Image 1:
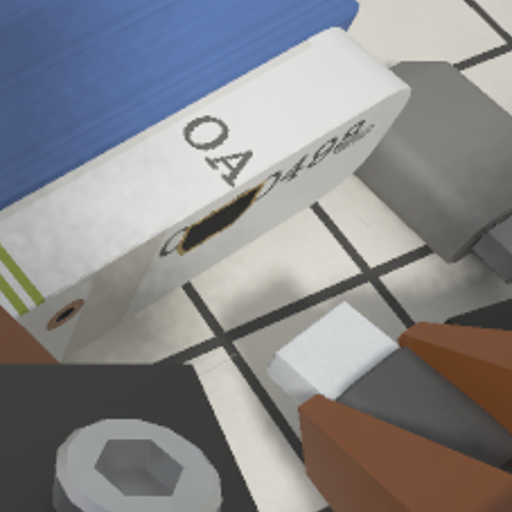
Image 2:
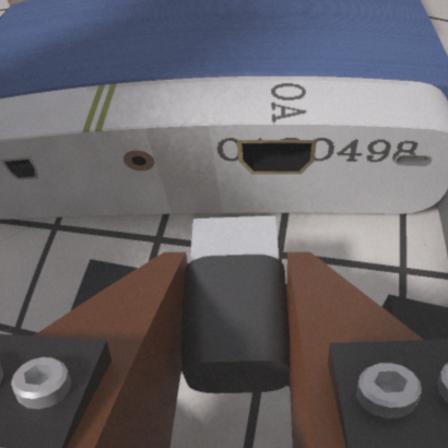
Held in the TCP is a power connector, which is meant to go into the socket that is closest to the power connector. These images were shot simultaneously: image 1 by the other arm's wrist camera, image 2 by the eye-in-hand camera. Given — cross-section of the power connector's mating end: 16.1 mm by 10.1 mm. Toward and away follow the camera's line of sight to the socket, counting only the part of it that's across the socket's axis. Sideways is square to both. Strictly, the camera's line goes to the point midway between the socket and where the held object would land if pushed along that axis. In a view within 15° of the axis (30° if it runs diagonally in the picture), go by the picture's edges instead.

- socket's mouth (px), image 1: [217, 222]
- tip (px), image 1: [301, 342]
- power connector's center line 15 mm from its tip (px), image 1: [379, 410]
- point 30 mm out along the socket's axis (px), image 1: [342, 352]
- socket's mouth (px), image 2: [276, 157]
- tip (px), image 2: [235, 232]
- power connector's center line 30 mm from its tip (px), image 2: [236, 370]
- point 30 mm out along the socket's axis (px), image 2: [278, 264]
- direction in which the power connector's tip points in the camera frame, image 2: [-0.04, -0.81, 0.59]
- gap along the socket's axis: 26.0 mm
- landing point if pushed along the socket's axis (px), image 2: [240, 139]
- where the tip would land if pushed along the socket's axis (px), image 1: [191, 225]

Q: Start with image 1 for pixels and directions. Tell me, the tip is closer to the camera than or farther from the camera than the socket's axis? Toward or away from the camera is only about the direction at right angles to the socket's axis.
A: closer

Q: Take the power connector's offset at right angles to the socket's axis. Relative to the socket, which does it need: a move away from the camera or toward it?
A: away

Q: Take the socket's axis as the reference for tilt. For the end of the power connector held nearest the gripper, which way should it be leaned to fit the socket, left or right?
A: left

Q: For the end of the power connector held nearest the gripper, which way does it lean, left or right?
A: right

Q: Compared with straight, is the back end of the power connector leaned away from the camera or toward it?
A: Toward the camera

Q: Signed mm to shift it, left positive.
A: -3.7 mm

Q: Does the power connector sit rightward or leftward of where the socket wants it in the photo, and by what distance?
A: Leftward, 3.7 mm

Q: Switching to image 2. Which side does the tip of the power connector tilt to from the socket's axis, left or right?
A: left

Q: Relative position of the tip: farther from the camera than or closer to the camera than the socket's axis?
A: closer

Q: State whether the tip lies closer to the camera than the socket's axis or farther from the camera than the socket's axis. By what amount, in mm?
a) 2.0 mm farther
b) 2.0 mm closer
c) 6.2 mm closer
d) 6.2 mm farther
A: c
